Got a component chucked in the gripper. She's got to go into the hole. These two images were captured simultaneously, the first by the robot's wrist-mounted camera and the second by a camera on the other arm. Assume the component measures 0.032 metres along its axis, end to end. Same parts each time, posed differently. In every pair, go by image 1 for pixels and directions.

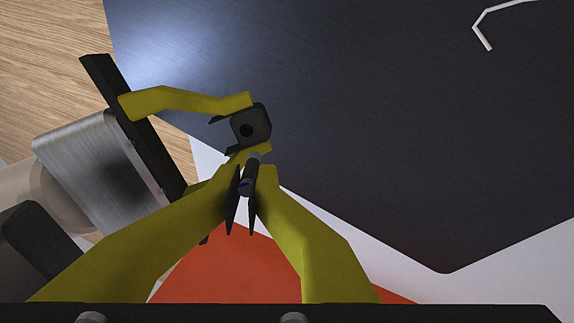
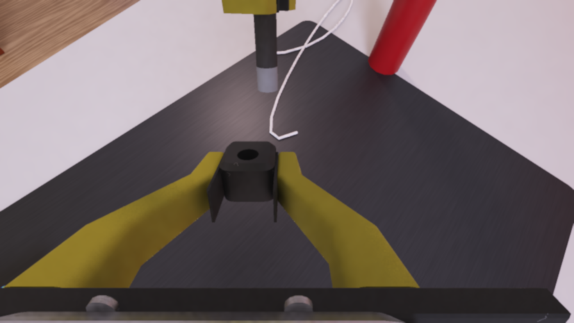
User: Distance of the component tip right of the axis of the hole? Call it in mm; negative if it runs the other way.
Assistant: 8.8
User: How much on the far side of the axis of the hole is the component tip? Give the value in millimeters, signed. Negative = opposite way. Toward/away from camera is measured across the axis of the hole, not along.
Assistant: 3.6
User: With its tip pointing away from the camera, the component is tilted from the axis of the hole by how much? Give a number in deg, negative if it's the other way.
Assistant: 0
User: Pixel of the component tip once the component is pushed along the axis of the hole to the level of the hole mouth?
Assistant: [258, 140]

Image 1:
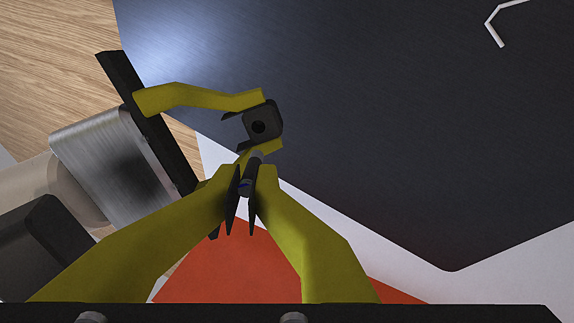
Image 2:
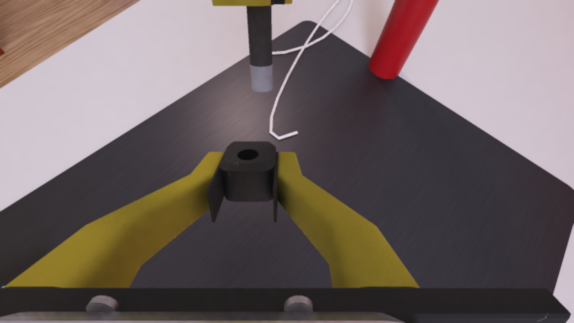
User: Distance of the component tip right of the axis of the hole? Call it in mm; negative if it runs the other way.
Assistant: 3.8
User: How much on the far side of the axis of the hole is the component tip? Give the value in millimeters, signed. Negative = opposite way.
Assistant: 5.8
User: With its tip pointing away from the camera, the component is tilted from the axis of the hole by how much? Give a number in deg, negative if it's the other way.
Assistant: -2
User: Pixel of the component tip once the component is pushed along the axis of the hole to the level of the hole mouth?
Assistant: [261, 137]
